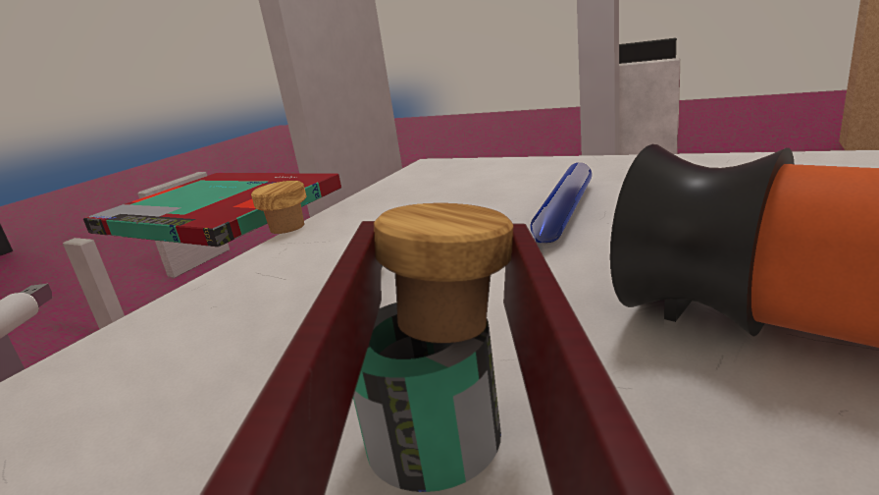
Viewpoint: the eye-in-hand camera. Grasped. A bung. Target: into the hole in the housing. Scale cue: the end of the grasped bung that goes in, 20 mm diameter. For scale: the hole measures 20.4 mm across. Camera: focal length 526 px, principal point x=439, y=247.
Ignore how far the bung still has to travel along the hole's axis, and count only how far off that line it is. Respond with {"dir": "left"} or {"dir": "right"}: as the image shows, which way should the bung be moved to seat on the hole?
{"dir": "left"}

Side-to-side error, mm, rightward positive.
6 mm

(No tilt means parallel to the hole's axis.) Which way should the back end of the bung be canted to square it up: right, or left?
It should be canted left.

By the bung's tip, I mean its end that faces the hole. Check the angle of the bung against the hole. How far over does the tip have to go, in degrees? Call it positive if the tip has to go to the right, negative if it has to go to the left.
+9°

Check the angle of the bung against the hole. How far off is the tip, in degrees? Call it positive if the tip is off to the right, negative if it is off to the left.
-9°

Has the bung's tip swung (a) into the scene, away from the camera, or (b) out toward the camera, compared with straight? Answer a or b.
b
